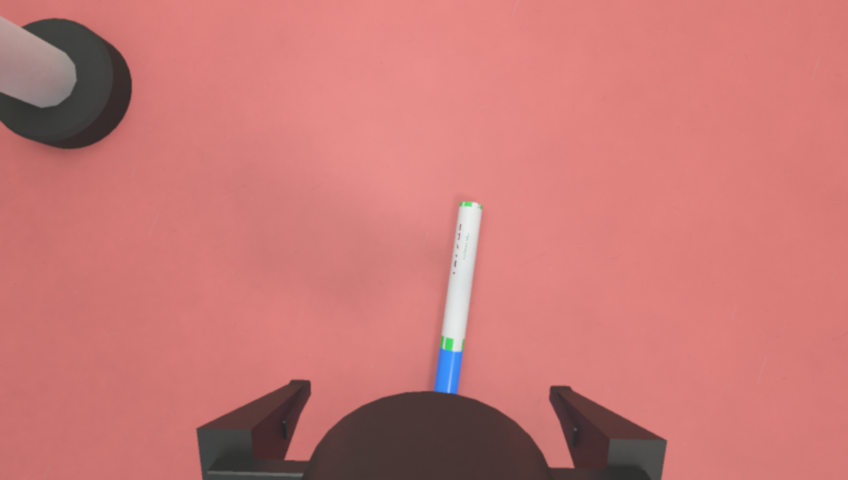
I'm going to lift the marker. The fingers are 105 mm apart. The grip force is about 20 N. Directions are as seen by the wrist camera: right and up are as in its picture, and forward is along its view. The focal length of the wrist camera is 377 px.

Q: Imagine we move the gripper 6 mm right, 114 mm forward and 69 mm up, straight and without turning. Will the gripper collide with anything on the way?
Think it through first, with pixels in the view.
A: Path of the gripper's tip: (429, 390) to (435, 236)
Height above the table: 99 mm to -10 mm
After 120 mm, a finger hits the table at (360, 249).
Answer: Yes.

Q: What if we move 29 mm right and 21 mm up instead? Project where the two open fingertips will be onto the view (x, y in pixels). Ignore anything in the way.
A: (376, 339) and (614, 344)

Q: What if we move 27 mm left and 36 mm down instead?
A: (250, 467) and (487, 473)

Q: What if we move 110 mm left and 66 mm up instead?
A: (62, 239) and (297, 243)

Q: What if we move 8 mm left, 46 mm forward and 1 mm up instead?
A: (321, 353) and (507, 357)
